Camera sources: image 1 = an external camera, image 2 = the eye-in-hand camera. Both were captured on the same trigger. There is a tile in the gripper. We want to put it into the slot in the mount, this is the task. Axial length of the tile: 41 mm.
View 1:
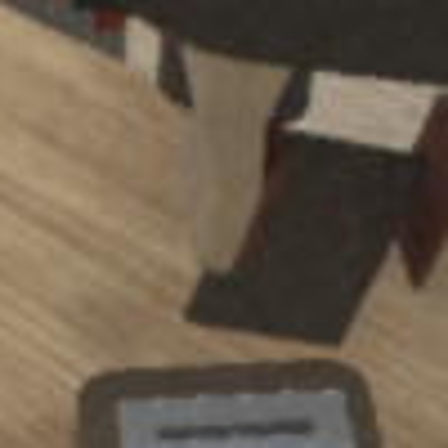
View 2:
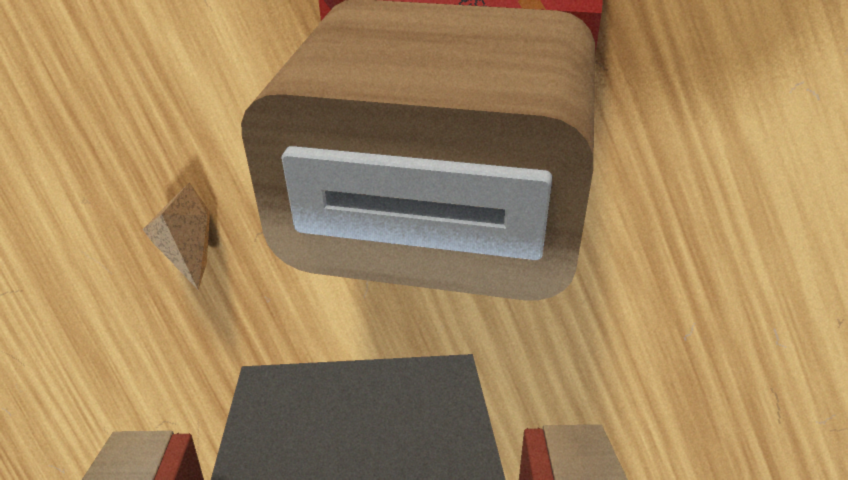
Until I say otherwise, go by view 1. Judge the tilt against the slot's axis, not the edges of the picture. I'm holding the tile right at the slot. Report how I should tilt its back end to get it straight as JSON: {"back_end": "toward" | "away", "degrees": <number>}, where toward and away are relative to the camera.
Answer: {"back_end": "toward", "degrees": 19}
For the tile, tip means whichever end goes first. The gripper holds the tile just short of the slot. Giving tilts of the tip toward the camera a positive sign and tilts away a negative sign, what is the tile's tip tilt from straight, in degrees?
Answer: +19°
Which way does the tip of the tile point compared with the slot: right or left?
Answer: Left
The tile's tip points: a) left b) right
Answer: a
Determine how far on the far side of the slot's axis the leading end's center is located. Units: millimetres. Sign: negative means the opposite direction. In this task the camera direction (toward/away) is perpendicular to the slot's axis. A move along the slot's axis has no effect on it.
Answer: -2.2
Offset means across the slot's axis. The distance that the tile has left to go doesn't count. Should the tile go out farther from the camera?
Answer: Yes
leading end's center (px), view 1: (261, 332)
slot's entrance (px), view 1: (236, 429)
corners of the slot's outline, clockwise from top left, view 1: (156, 427), (314, 418), (316, 432), (158, 440)
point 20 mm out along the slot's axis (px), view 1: (250, 366)
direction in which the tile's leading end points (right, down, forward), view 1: [-0.27, 0.73, 0.63]
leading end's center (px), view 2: (359, 367)
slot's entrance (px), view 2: (412, 208)
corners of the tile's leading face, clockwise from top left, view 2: (241, 365), (472, 353), (472, 369), (244, 381)
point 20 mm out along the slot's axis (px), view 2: (383, 289)
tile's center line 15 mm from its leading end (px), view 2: (358, 446)
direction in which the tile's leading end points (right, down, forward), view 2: [-0.09, -0.43, 0.90]
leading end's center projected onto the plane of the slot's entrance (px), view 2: (412, 219)
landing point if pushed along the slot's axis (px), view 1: (237, 439)
